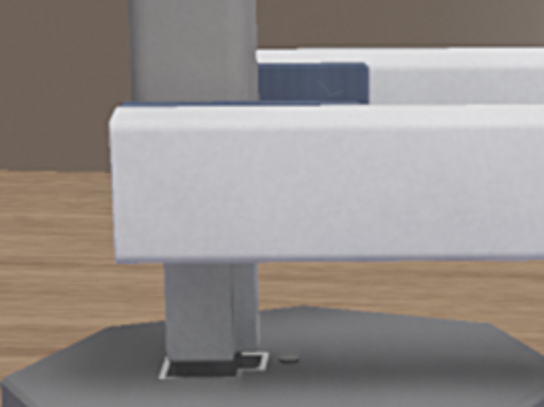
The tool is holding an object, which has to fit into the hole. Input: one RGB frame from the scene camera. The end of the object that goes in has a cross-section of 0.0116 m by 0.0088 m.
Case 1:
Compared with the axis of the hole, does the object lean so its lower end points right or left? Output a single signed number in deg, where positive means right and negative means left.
0.0
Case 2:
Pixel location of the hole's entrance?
[204, 362]
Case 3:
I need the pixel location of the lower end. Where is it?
[204, 347]
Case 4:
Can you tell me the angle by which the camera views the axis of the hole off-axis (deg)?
75.1°
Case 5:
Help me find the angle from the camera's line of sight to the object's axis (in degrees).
75.4°
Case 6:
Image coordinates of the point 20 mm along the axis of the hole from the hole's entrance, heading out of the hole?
[198, 169]
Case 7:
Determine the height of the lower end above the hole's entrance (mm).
2 mm
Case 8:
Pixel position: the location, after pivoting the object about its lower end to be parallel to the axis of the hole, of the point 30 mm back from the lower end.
[194, 56]
